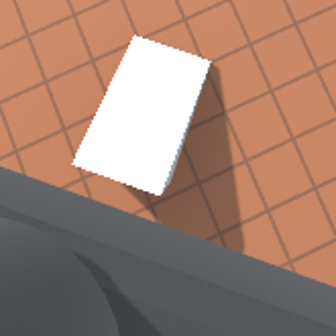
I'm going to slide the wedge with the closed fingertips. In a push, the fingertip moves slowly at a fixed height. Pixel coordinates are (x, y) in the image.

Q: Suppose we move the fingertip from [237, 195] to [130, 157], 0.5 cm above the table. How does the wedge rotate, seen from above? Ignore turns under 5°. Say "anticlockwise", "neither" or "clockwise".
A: clockwise
